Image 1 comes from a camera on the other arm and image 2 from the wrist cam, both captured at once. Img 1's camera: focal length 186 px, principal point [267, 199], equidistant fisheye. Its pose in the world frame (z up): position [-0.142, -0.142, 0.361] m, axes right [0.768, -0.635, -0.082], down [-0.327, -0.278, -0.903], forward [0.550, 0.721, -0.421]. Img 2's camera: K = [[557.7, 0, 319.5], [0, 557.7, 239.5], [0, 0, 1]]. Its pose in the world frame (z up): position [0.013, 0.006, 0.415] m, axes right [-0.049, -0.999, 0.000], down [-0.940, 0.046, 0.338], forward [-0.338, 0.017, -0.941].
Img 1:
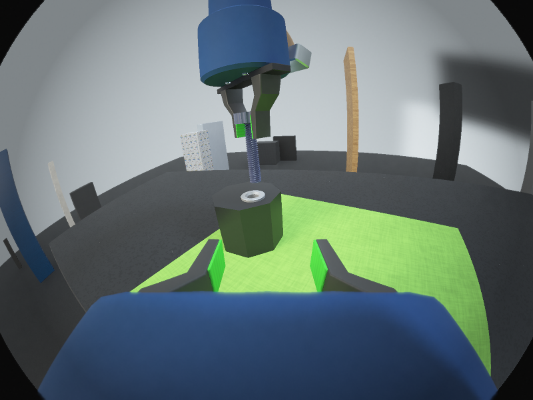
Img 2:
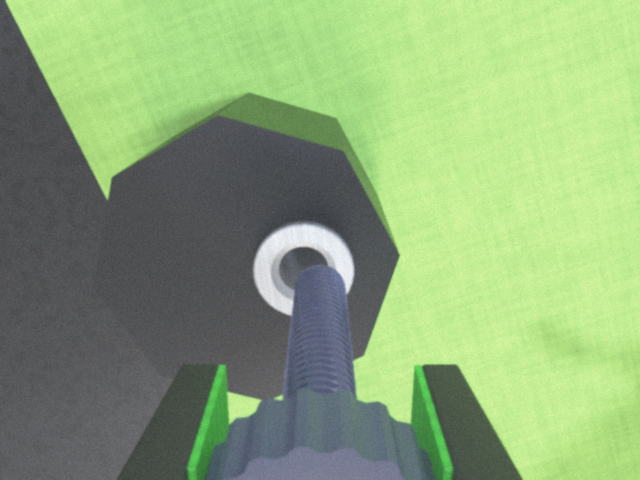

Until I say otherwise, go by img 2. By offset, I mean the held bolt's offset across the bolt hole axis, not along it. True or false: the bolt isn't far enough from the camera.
True
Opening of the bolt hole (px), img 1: [252, 194]
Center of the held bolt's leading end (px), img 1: [255, 181]
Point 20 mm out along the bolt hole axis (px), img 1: [250, 177]
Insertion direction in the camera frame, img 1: [0.08, 0.90, 0.42]
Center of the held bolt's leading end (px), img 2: [319, 287]
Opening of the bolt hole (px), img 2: [303, 272]
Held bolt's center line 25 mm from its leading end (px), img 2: [319, 342]
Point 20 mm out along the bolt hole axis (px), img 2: [301, 307]
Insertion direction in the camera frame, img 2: [0.00, -0.34, 0.94]
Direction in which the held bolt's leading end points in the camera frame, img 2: [0.00, -0.34, 0.94]
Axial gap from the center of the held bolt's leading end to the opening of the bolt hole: 1.55 cm
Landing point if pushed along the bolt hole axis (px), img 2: [319, 261]
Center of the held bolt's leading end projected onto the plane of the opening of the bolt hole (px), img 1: [257, 195]
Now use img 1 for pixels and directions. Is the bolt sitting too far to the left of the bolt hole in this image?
No
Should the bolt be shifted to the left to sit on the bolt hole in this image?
Yes
